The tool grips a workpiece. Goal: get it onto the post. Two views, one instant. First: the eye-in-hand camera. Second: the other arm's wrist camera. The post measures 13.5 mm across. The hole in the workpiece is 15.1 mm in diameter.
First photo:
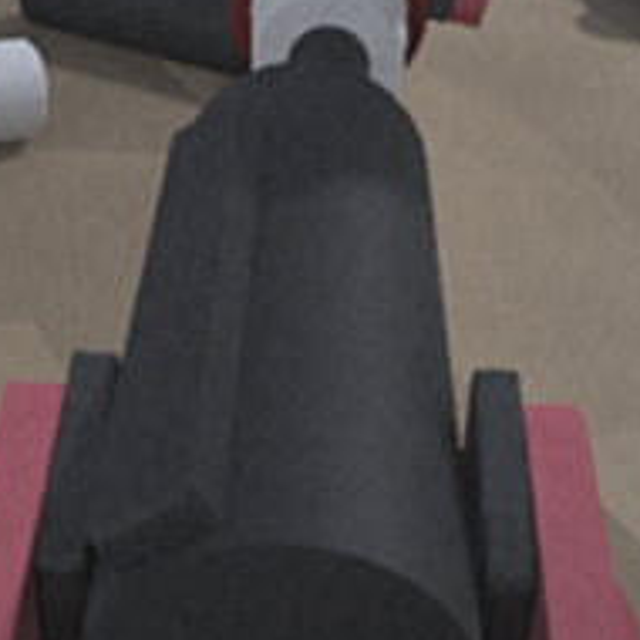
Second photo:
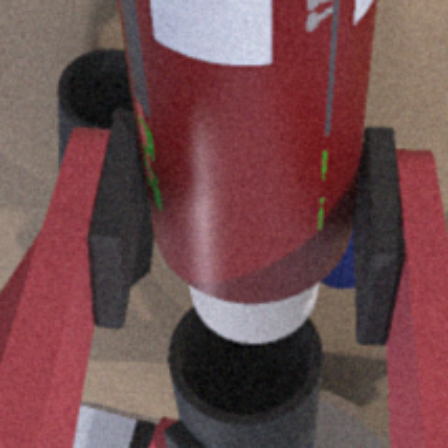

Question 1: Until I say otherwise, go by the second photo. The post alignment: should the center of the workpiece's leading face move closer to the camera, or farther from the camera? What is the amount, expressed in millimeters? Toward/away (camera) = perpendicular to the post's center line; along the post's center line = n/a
1.5 mm closer

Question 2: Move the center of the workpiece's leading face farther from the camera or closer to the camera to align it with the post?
Closer

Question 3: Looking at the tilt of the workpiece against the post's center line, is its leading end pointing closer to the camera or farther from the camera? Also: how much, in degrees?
0°
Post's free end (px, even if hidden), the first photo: (327, 105)
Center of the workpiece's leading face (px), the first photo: (304, 174)
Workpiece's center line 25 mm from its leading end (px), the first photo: (296, 346)
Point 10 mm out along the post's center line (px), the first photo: (327, 156)
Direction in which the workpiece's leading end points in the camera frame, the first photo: [0.03, -0.27, 0.96]
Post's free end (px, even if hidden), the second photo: (255, 324)
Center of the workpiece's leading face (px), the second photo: (245, 353)
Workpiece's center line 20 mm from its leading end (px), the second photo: (248, 414)
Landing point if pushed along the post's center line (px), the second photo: (243, 312)
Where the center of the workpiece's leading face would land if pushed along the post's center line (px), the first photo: (306, 117)

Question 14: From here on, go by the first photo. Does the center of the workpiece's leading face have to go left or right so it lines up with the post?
Right

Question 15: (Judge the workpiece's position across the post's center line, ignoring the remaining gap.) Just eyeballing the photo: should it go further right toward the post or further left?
It should go further right.

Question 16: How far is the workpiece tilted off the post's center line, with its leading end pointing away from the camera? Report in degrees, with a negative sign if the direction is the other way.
0

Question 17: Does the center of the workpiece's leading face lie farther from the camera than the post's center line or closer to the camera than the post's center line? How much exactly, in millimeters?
1.1 mm farther

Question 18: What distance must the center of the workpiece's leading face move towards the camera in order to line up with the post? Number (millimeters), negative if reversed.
1.1
